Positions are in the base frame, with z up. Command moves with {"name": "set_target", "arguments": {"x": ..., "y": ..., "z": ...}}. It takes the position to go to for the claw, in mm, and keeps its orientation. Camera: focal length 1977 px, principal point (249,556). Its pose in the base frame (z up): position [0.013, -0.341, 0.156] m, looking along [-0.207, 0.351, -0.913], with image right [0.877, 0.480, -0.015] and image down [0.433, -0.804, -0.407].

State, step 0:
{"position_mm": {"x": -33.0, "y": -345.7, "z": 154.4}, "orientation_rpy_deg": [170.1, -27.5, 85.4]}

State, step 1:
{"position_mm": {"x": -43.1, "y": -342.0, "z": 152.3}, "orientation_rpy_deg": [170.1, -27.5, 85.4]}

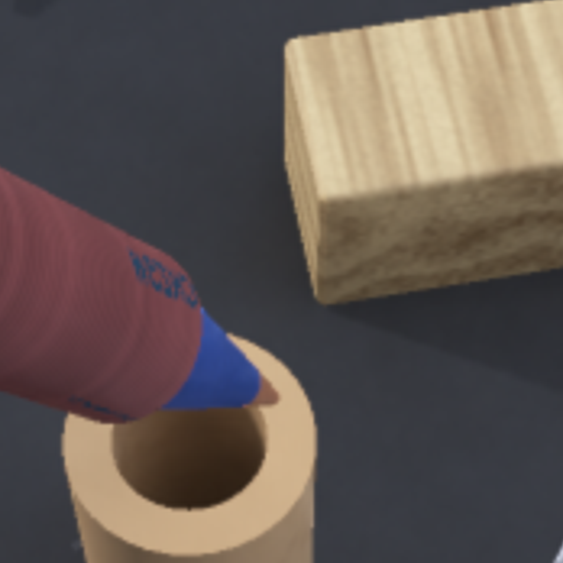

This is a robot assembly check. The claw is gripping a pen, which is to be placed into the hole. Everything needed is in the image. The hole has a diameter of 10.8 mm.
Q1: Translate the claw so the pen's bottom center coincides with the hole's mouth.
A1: {"name": "set_target", "arguments": {"x": -48.0, "y": -345.0, "z": 146.8}}
